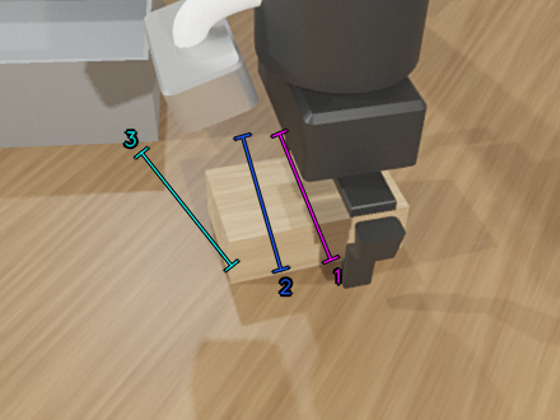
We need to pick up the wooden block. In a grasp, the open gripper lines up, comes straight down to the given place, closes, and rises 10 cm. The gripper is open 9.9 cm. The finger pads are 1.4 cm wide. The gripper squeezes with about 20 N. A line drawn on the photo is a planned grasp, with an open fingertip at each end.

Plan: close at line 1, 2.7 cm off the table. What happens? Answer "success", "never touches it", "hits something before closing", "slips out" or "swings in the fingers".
success
